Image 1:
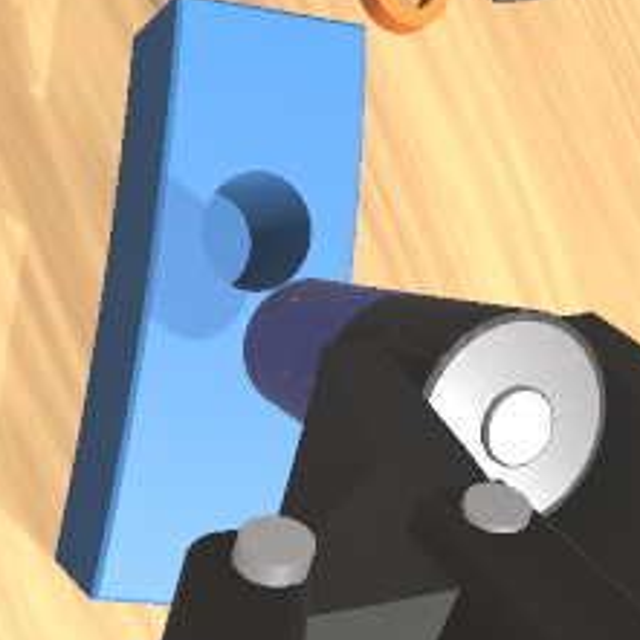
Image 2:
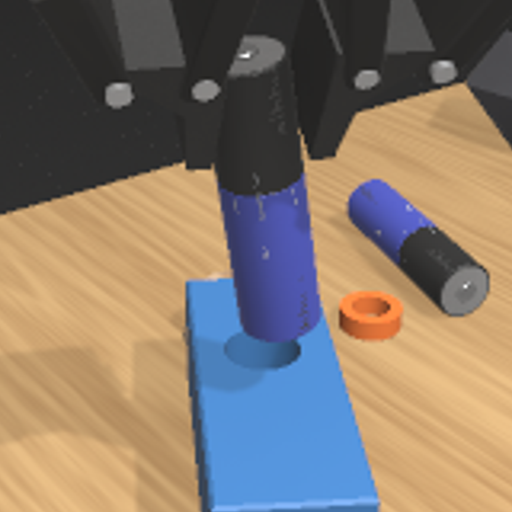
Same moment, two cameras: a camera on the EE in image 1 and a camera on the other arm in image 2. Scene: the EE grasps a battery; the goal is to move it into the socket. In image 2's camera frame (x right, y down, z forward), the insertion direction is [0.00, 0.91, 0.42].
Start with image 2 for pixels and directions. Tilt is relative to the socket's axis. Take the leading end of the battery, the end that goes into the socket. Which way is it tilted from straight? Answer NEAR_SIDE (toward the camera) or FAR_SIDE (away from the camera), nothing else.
FAR_SIDE
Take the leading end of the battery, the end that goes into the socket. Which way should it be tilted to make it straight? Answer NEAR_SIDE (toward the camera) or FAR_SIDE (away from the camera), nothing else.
NEAR_SIDE
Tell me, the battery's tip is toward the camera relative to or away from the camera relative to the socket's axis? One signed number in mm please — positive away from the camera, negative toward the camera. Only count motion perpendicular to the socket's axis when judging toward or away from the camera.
-17
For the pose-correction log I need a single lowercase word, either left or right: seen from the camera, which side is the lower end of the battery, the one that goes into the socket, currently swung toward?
right
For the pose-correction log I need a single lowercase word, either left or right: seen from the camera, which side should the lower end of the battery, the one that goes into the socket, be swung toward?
left
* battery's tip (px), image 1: (306, 344)
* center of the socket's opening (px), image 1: (257, 231)
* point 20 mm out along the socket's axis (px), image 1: (311, 218)
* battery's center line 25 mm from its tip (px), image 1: (362, 367)
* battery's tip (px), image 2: (280, 317)
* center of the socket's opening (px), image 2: (262, 348)
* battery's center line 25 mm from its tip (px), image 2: (267, 224)
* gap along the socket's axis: 19 mm
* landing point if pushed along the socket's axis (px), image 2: (277, 388)
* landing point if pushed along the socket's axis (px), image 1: (254, 342)
